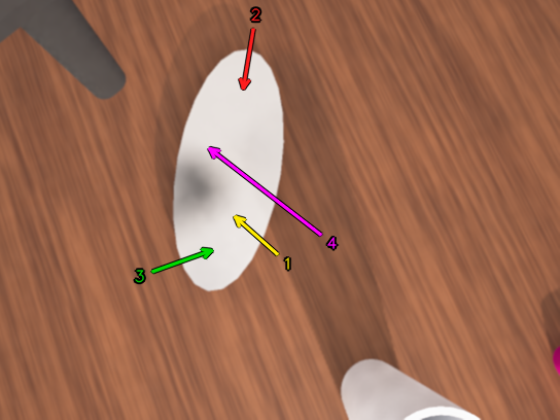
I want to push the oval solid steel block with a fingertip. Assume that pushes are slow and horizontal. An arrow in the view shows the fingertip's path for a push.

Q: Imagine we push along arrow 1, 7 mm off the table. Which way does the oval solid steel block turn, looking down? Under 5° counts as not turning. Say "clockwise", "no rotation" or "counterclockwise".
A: clockwise
